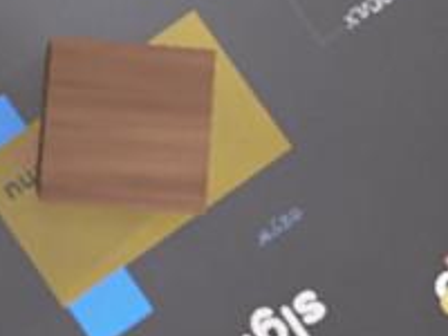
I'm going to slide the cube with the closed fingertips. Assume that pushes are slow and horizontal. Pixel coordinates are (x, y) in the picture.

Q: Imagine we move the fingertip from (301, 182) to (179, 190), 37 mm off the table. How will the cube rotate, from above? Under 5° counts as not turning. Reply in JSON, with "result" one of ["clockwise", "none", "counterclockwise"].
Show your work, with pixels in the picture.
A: In the picture, it goes mostly left.
The center of mass is at (117, 125). Projected to the push's height, it's at (124, 125).
The push's line passes below the center of mass.
Pushing left, below the center of mass, turns it clockwise.
Answer: {"result": "clockwise"}
